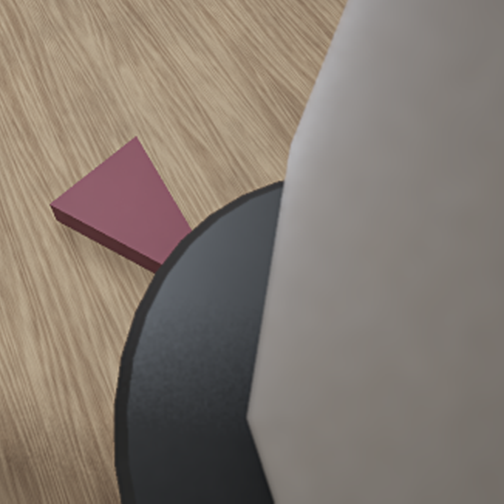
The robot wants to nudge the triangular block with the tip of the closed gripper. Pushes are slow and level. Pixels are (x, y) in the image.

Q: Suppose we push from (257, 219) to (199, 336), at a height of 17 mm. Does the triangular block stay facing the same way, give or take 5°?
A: No
